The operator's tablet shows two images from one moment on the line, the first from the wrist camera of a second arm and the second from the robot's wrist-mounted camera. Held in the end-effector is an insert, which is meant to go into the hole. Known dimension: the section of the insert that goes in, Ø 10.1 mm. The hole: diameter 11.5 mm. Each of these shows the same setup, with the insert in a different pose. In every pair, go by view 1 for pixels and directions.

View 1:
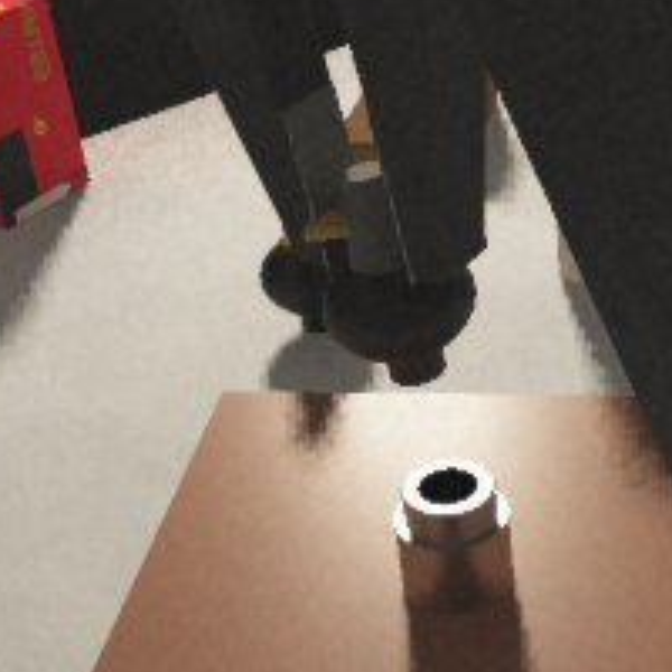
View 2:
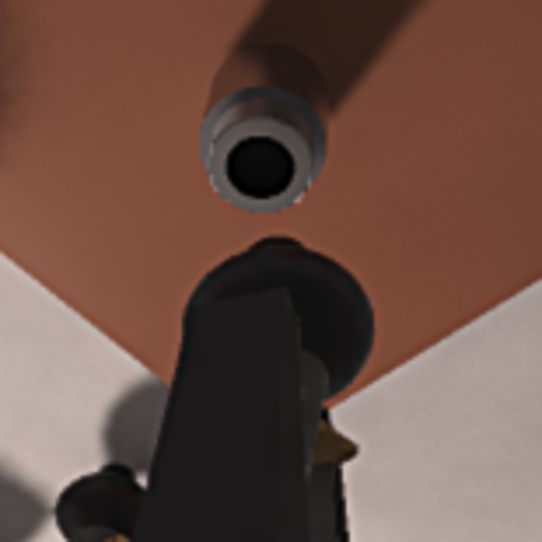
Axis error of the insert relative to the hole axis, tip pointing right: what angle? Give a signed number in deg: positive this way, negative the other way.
7
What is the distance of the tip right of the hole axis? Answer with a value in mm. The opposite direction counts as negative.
-3
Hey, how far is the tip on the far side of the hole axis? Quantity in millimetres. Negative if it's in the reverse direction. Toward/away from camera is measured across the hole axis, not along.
-4
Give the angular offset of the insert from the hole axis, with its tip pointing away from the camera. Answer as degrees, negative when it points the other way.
-4
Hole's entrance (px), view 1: (448, 486)
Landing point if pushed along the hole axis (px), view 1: (433, 499)

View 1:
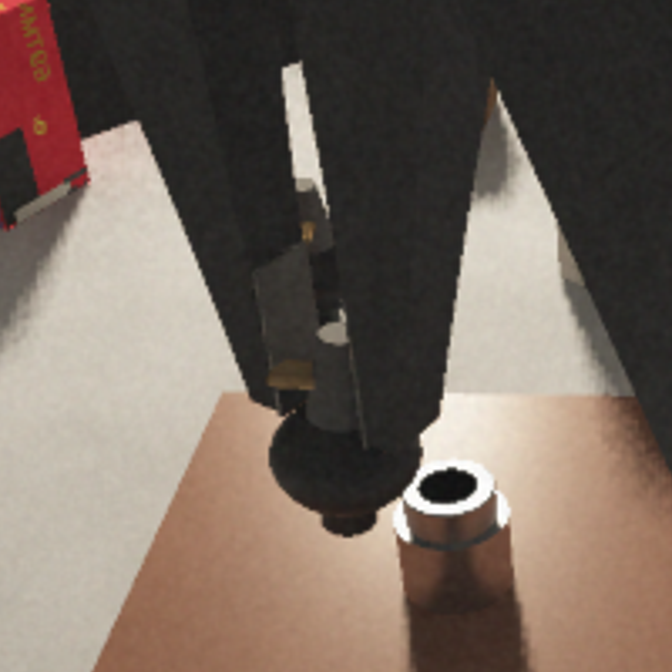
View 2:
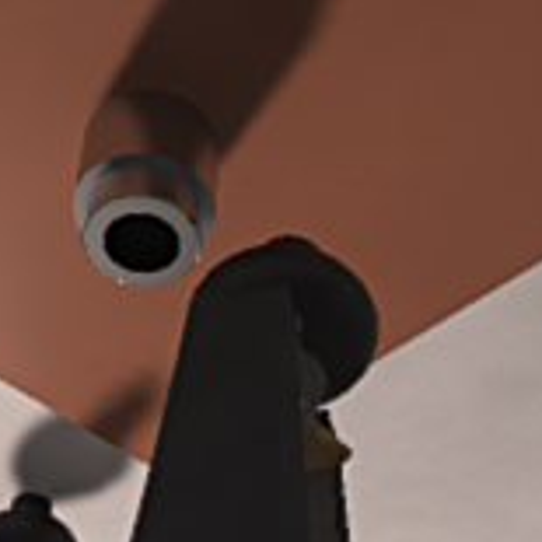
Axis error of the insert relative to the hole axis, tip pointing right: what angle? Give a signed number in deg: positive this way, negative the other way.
-5
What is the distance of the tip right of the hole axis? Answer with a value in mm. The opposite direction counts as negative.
-18
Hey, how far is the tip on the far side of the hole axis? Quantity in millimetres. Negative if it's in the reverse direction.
-11
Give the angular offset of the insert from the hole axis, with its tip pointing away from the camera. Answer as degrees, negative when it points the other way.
-2
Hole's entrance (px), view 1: (448, 486)
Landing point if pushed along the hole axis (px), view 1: (351, 537)

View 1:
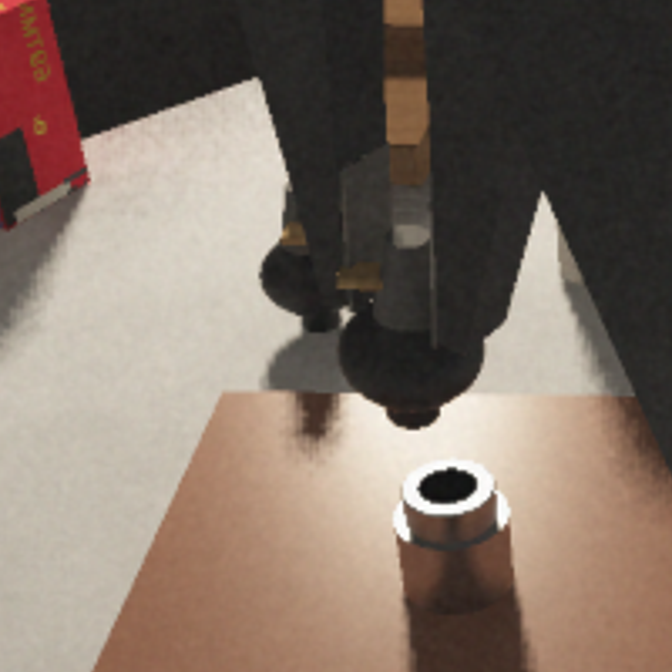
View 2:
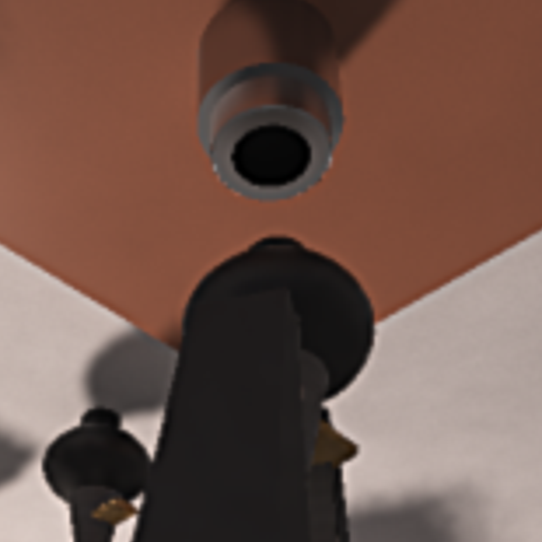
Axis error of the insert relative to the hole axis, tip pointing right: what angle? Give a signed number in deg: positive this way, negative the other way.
-4
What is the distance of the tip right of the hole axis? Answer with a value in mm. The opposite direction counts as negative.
-5
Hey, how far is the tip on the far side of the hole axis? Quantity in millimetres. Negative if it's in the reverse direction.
6
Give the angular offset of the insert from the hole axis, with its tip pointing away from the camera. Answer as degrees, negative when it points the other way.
4
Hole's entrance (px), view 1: (448, 486)
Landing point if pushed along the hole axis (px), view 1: (420, 469)
